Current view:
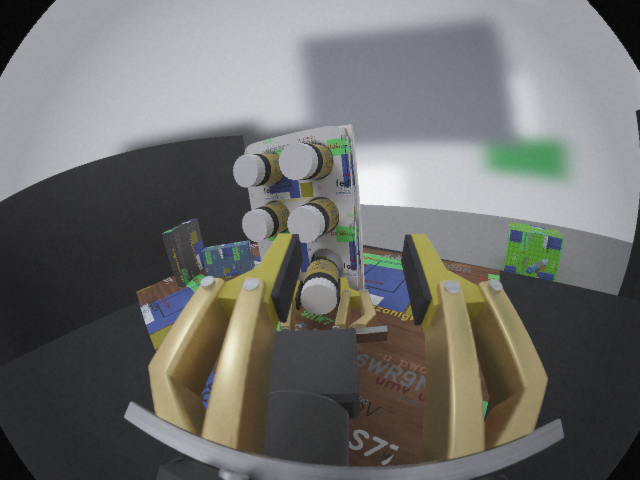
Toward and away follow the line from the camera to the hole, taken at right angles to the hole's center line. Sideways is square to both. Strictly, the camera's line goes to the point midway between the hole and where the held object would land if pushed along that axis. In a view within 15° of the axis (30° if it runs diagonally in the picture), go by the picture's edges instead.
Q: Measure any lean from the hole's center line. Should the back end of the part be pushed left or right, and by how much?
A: Left, 14.9°
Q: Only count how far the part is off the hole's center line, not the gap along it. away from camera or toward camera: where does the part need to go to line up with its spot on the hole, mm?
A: toward camera, 3 mm
